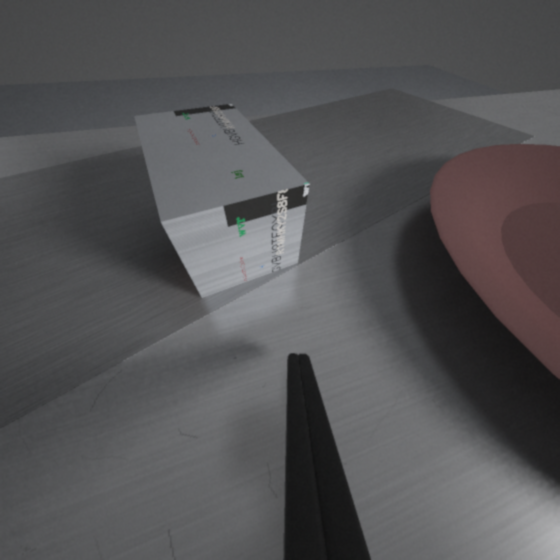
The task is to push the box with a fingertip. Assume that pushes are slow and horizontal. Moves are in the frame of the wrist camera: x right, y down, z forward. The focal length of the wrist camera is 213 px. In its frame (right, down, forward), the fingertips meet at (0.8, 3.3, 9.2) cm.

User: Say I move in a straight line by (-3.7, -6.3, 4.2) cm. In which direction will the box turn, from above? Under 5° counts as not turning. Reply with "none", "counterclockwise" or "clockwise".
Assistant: none

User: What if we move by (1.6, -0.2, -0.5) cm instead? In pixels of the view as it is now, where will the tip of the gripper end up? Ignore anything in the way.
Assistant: (337, 356)

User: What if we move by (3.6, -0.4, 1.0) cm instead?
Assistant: (370, 340)

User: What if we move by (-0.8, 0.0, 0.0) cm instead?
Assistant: (278, 357)

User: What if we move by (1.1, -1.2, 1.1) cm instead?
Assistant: (318, 323)
